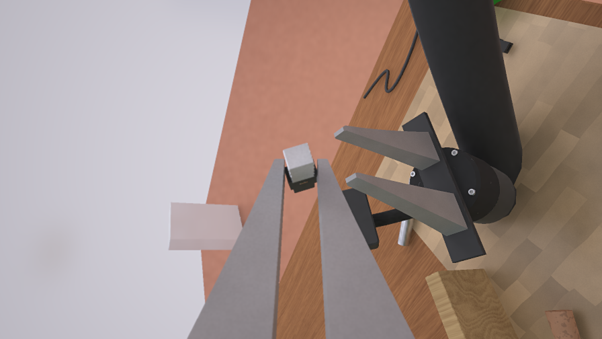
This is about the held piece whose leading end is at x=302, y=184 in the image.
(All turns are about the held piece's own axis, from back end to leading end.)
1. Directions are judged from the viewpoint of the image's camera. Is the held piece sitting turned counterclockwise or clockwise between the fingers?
counterclockwise
